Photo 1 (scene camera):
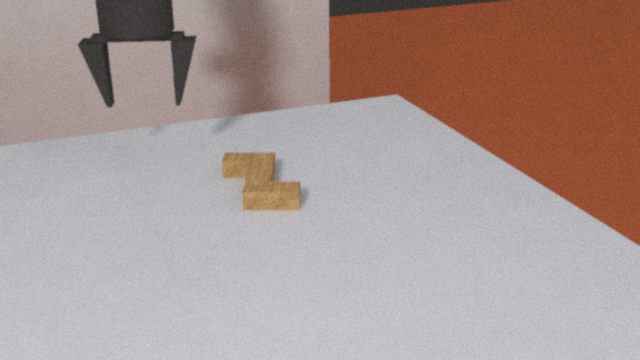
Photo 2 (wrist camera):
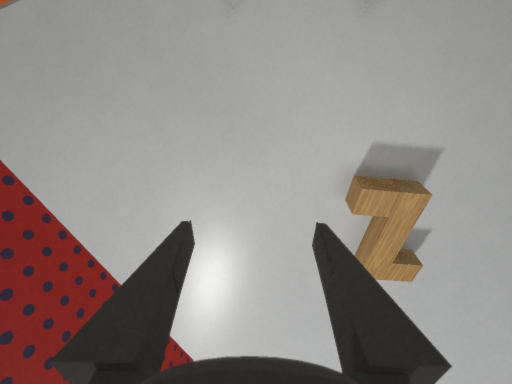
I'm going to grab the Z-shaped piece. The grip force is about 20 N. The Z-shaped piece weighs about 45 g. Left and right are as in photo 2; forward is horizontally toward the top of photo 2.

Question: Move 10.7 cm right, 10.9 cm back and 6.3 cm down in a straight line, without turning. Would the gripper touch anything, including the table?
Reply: Yes.
